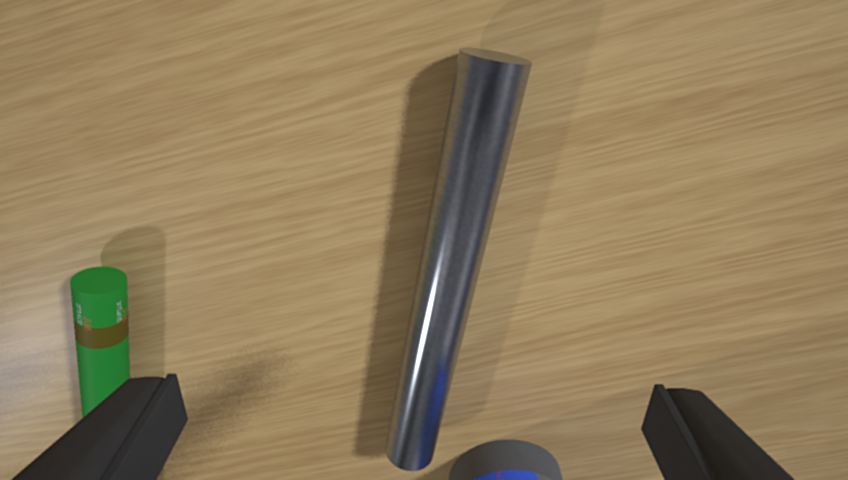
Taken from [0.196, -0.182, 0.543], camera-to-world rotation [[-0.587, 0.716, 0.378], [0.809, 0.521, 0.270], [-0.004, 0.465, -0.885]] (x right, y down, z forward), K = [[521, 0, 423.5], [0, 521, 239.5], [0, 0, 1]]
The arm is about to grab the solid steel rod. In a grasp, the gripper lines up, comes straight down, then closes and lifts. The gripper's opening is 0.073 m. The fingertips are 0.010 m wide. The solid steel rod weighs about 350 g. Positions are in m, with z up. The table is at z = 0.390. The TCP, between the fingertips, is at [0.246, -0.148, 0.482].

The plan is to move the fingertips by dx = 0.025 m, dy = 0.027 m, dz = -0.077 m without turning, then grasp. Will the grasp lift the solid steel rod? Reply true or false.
false

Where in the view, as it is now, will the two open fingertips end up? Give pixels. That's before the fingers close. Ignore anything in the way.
[328, 306] and [556, 311]

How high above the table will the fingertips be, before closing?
0.016 m
